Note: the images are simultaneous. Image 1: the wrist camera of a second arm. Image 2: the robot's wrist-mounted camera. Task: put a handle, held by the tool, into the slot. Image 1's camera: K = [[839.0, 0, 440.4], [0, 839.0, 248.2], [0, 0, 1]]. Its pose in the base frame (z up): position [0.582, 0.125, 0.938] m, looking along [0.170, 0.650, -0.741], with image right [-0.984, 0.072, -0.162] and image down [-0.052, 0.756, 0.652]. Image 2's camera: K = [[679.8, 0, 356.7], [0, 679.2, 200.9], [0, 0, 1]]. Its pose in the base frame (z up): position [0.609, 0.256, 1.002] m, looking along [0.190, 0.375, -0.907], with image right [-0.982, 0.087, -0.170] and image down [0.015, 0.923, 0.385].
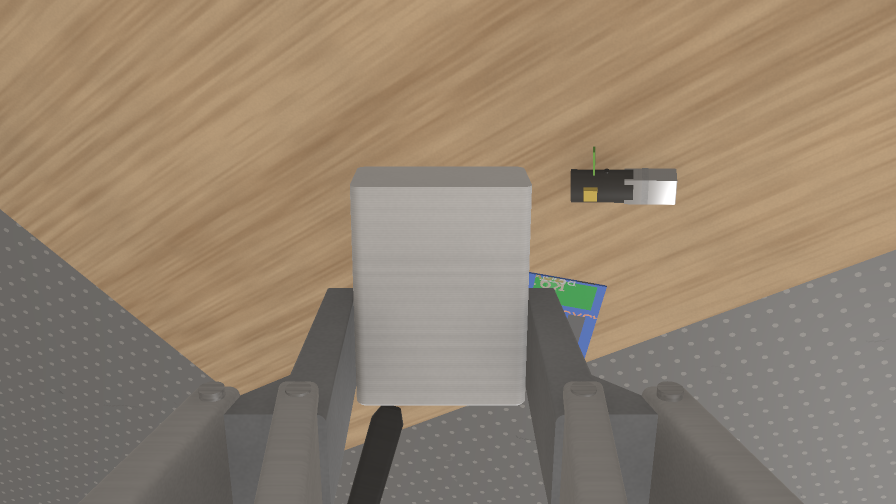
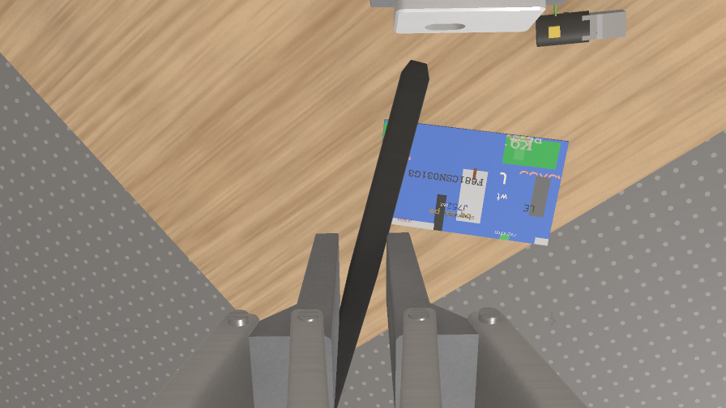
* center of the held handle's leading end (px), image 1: (391, 407)
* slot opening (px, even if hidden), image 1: (419, 378)
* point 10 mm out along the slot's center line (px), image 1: (419, 414)
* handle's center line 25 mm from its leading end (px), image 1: (367, 489)
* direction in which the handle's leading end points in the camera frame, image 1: [0.27, -0.92, -0.28]
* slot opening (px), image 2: (445, 27)
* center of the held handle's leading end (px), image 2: (418, 62)
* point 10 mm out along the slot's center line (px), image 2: (445, 62)
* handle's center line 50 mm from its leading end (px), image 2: (374, 231)
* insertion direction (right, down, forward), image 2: [-0.01, -1.00, 0.02]
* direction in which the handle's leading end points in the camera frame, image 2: [0.26, -0.97, 0.03]
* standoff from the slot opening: 0.009 m
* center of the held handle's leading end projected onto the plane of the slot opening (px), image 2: (418, 30)
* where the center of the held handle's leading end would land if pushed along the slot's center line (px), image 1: (390, 373)
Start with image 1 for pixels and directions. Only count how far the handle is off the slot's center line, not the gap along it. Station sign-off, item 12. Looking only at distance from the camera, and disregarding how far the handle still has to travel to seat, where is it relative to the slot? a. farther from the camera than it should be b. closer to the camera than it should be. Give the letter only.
a
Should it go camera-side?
Yes.
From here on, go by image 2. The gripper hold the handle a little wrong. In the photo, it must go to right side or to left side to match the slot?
Right side
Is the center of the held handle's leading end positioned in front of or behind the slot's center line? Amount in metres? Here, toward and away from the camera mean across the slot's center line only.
behind, 0.002 m
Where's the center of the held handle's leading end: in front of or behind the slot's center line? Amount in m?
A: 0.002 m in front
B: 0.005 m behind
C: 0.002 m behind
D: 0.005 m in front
C
